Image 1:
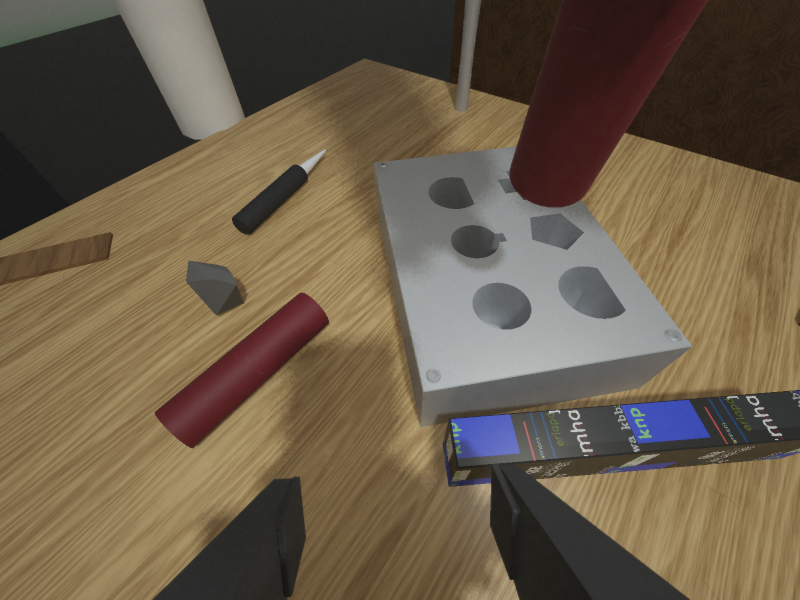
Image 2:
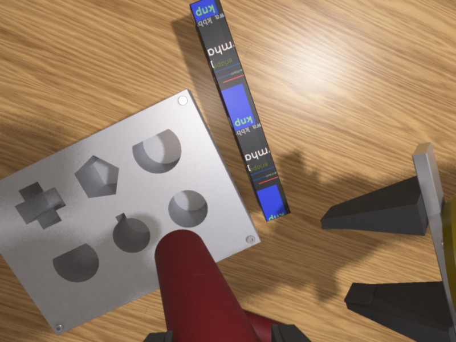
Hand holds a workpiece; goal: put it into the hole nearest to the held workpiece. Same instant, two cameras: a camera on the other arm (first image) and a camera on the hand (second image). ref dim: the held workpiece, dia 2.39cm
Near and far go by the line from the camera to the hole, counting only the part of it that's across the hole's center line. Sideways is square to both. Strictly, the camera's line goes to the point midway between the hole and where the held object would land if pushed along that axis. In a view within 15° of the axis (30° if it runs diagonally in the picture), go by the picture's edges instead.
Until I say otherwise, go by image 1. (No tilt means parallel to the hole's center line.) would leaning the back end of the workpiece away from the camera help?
yes
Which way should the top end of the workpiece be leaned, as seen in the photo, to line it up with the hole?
Left
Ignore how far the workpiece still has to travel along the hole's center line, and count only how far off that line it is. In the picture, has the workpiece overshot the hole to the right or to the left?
It has overshot to the right.
